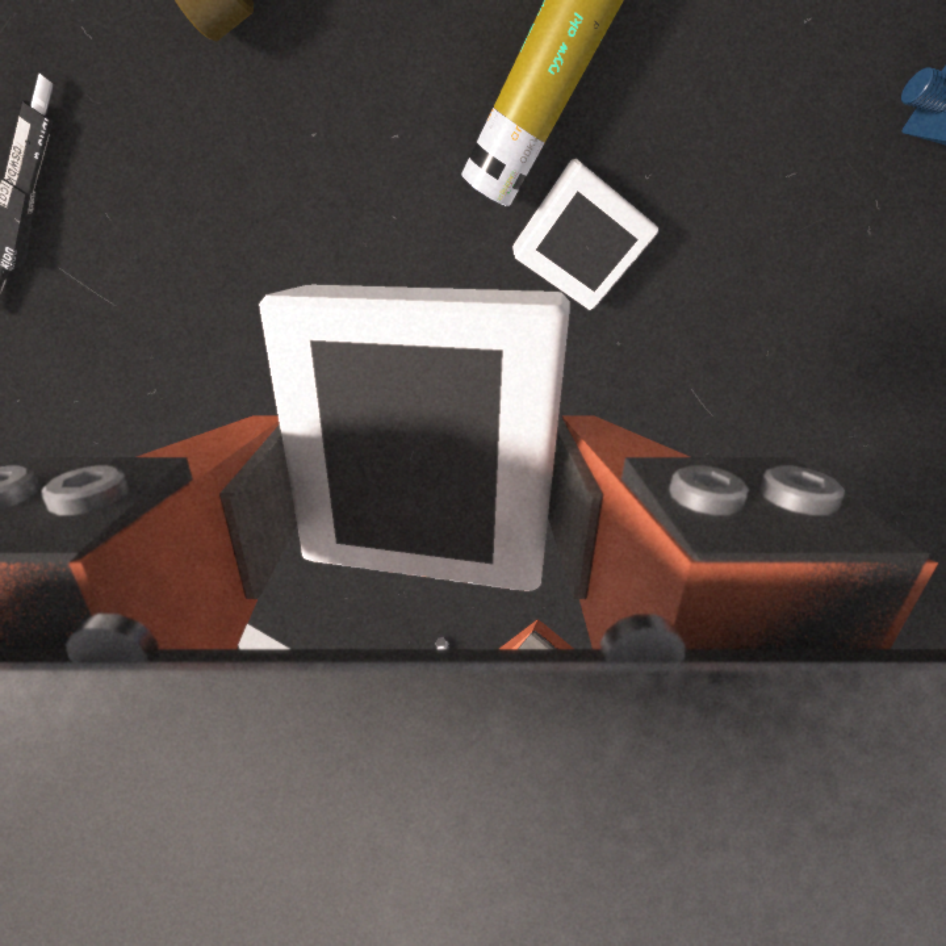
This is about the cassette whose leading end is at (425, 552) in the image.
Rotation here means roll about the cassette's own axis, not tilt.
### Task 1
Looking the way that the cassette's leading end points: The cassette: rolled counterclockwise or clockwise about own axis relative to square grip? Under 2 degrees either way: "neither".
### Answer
clockwise
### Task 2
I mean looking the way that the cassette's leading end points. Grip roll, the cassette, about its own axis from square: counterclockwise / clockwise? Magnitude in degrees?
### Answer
clockwise, 12 degrees
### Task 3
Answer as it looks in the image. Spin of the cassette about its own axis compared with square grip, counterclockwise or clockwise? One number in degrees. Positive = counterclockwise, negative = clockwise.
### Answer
-12
